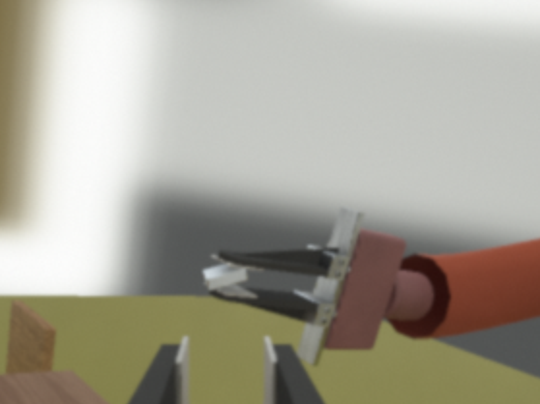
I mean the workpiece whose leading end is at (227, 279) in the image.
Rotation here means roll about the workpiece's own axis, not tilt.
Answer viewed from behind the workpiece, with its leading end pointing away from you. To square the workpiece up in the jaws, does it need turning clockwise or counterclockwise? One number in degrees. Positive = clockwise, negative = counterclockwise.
-28.9
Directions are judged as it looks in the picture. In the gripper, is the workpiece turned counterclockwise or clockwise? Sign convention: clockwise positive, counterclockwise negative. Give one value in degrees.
-28.9
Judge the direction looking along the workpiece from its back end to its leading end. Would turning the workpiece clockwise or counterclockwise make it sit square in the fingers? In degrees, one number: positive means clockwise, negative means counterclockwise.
-28.9
